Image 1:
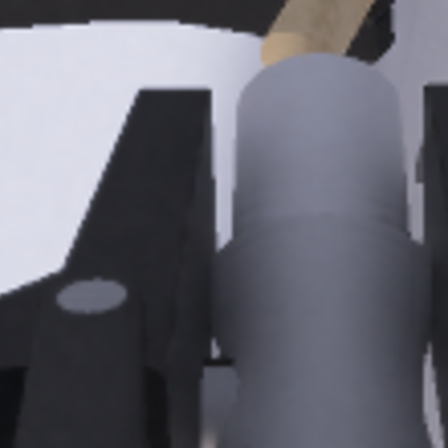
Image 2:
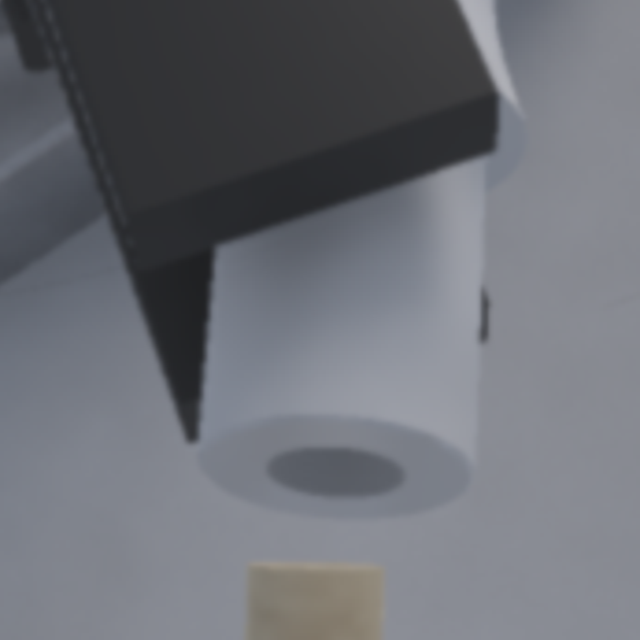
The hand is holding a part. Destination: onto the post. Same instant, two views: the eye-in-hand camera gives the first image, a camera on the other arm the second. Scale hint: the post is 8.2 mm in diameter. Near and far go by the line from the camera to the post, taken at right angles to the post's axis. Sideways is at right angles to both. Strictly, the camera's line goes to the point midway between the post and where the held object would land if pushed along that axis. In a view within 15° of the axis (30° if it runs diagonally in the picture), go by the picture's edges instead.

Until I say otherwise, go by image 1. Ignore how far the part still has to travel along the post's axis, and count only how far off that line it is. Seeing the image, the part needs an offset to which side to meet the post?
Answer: The left

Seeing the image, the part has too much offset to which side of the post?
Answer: The right

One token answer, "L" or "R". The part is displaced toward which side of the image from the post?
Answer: R

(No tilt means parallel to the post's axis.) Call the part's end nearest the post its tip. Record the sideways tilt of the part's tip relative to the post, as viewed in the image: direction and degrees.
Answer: Left, 20°

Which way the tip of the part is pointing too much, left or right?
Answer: It points too much to the left.

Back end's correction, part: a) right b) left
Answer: b
